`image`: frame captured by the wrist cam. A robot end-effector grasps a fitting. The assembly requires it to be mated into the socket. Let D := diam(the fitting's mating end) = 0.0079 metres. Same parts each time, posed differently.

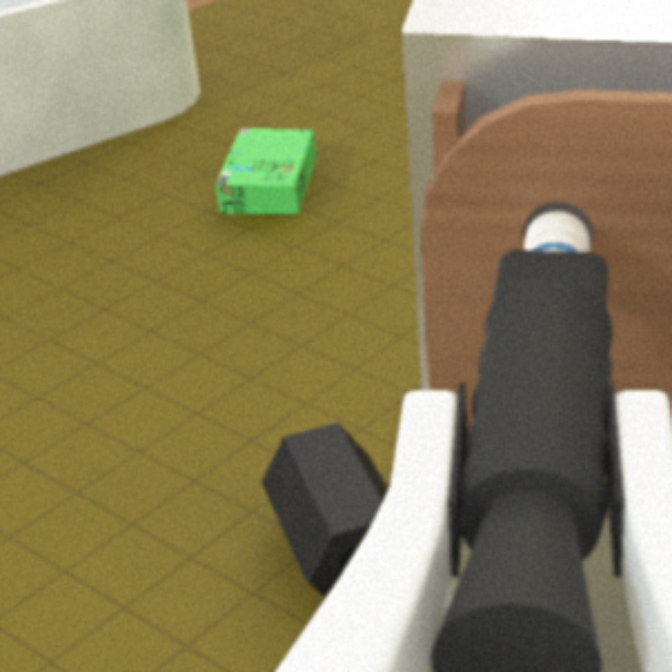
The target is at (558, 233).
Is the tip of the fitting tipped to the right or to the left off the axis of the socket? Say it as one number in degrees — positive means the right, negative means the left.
0

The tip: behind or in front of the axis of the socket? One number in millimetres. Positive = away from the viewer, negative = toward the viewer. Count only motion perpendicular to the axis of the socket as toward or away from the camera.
0.1
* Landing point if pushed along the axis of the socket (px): (558, 233)
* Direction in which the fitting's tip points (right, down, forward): [0.06, -0.61, 0.79]

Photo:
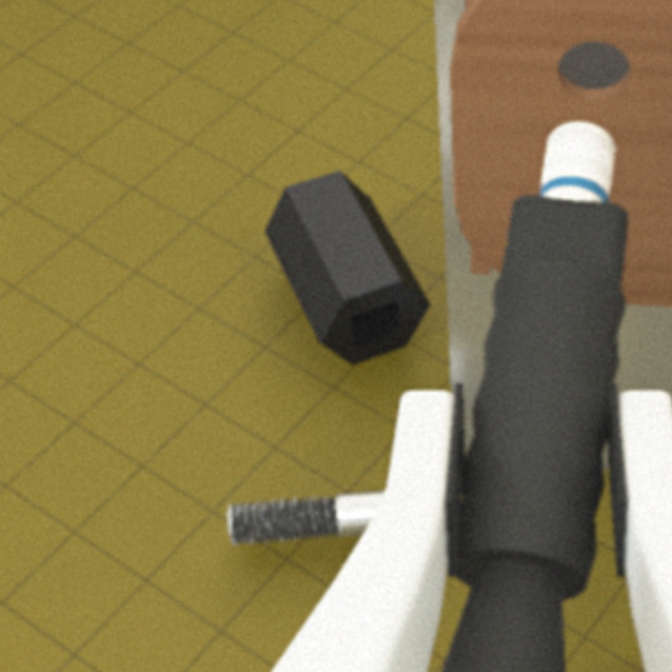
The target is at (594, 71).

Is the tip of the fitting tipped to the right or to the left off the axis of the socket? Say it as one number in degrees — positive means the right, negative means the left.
5

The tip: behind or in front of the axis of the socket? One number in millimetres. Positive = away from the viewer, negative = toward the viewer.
0.7
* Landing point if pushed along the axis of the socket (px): (583, 75)
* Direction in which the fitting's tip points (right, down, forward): [0.13, -0.88, 0.46]

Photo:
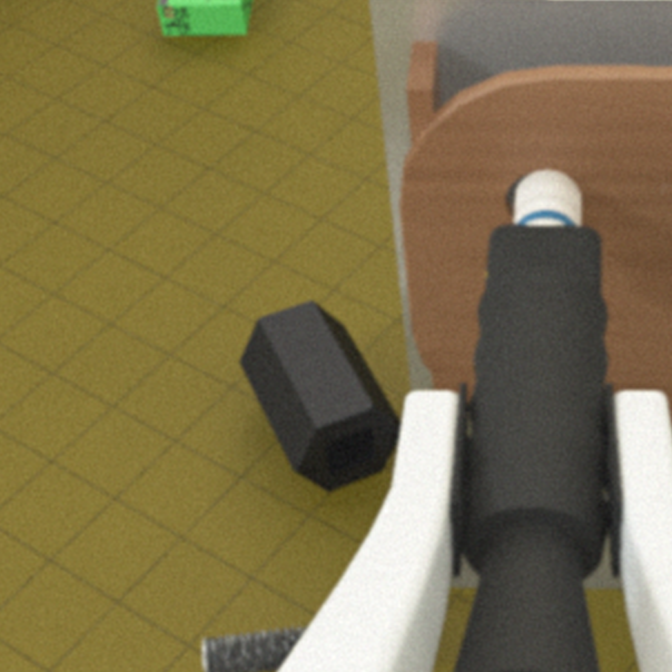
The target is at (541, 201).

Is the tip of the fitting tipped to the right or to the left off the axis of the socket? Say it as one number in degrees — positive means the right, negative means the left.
1

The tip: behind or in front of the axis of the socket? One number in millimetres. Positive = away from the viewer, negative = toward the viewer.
-1.2
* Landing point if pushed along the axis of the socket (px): (547, 193)
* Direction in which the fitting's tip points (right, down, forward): [0.03, -0.74, 0.67]

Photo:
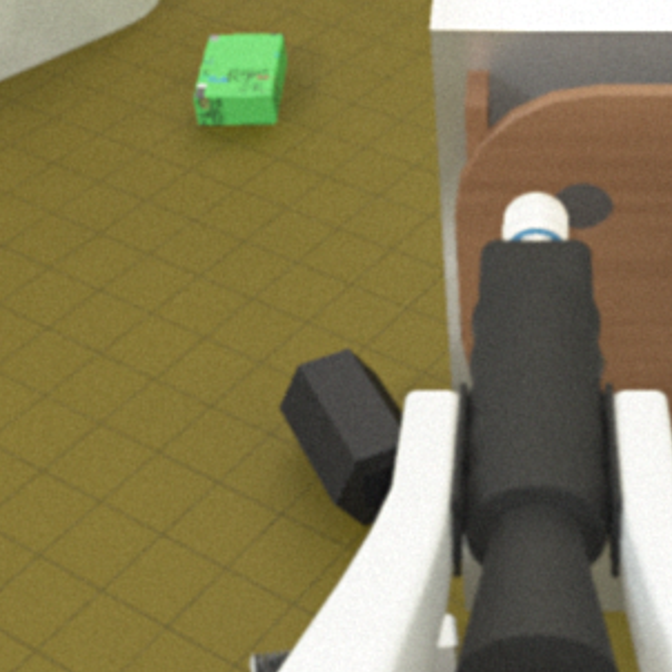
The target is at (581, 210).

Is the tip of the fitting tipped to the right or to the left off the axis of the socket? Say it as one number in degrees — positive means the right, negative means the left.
0

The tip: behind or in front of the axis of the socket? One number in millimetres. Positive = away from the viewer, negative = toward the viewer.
-10.1
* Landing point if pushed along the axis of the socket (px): (536, 149)
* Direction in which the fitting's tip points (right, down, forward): [0.00, -0.67, 0.74]

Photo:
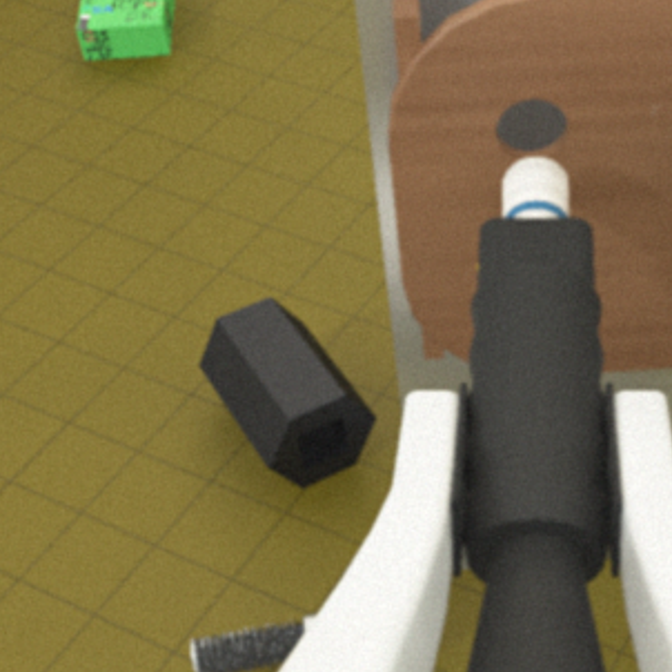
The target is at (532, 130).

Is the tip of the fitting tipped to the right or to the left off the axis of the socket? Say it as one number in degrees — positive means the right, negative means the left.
5

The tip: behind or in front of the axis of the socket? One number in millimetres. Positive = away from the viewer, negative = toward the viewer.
3.6
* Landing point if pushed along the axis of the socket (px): (532, 154)
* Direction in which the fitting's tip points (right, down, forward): [0.00, -0.78, 0.62]

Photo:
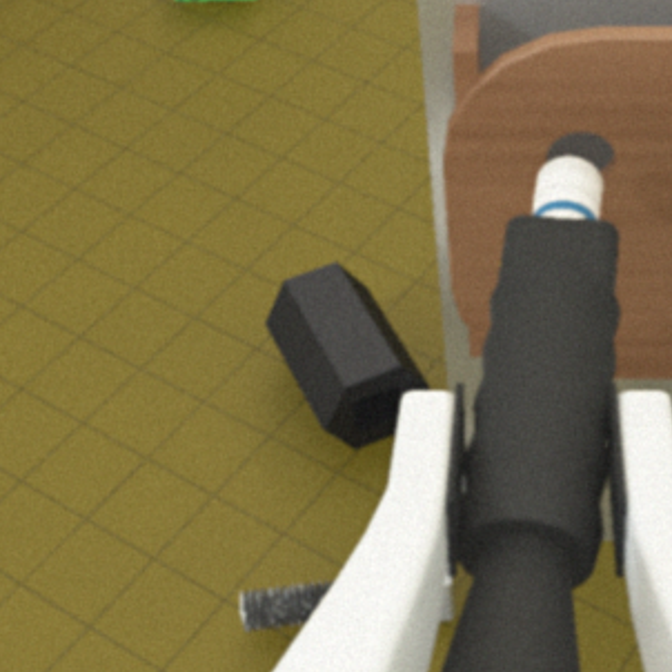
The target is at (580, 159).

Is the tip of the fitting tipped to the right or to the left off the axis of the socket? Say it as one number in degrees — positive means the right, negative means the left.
5

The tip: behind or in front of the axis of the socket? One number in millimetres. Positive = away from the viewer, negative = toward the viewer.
-4.1
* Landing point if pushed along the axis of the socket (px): (568, 134)
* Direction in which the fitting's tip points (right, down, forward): [0.09, -0.78, 0.62]

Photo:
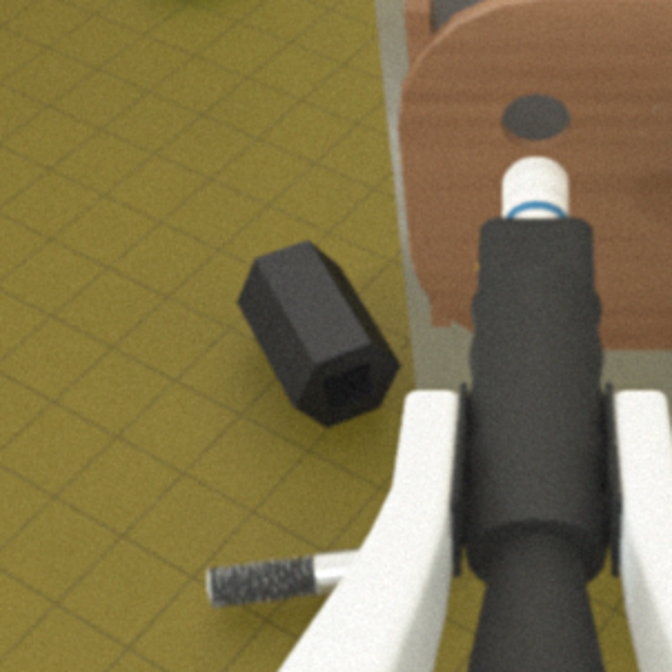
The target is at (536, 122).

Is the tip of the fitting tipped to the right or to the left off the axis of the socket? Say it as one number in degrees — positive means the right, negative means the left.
0

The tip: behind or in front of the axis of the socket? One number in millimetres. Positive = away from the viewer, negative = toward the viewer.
0.0
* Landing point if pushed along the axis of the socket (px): (536, 122)
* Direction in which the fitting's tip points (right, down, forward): [0.00, -0.78, 0.62]

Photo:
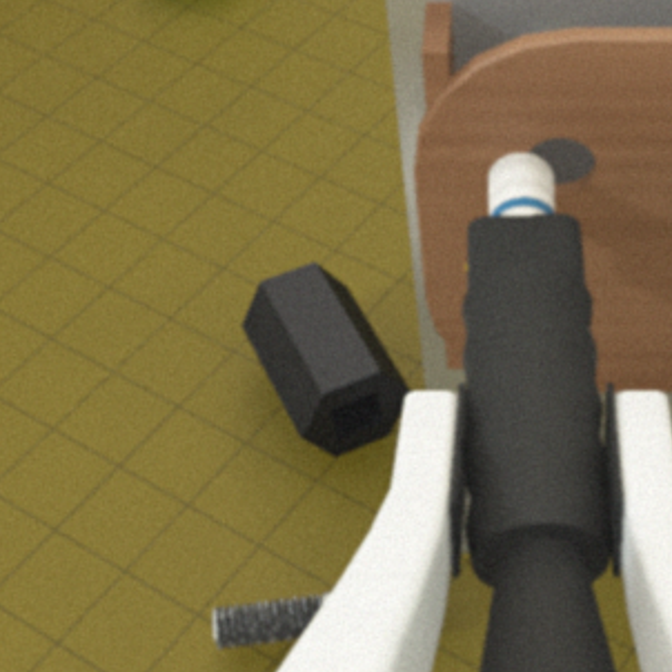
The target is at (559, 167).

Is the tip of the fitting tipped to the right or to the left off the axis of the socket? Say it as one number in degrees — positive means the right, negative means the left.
-3

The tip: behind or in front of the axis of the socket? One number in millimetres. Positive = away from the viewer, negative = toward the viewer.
1.3
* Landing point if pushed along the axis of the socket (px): (520, 175)
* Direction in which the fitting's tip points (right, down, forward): [-0.04, -0.80, 0.60]
